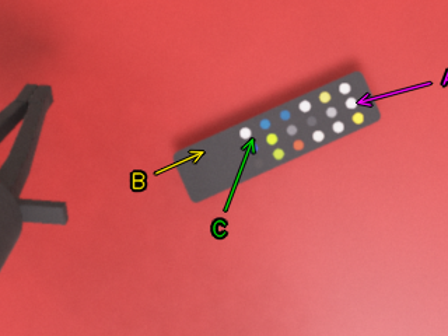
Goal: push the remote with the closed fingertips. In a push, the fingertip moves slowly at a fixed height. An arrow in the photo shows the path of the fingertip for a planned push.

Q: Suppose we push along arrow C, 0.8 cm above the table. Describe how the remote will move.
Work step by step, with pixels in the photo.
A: The push goes from [225, 210] to [252, 140].
In the photo, it goes mostly up.
The center of mass is at [277, 136].
The push's line passes left of the center of mass.
Pushing up, left of the center of mass, turns it clockwise.
Answer: It slides, and turns clockwise by about 25° (seen from above).
